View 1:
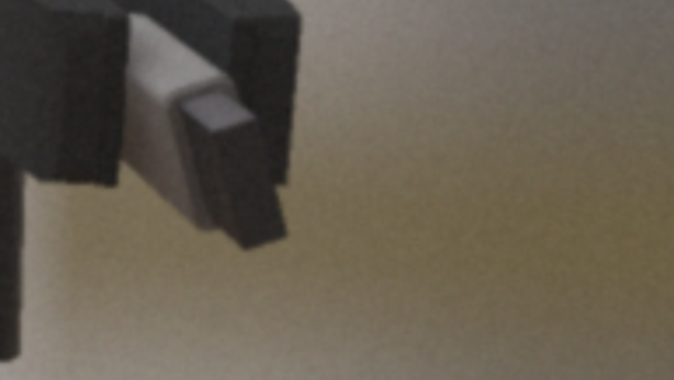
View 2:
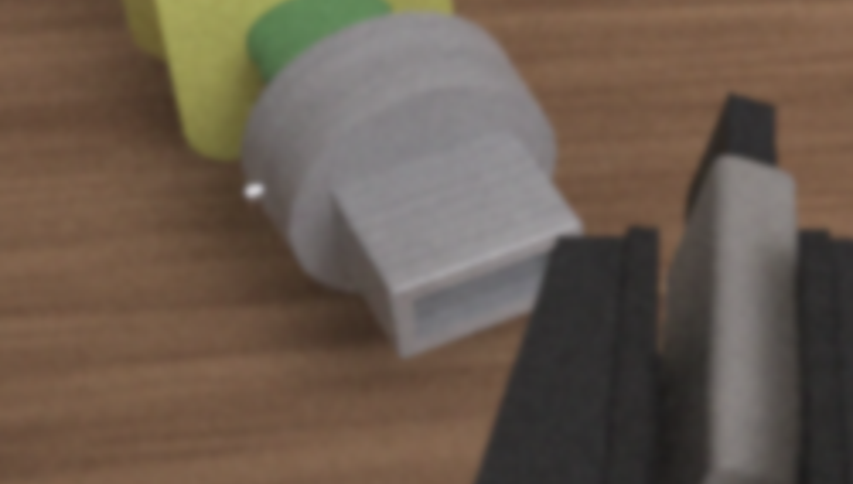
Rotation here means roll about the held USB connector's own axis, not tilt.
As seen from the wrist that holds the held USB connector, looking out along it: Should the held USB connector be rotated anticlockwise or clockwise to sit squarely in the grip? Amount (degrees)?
19° anticlockwise

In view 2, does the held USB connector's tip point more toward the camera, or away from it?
away

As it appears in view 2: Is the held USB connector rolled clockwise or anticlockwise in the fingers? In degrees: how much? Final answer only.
19° clockwise
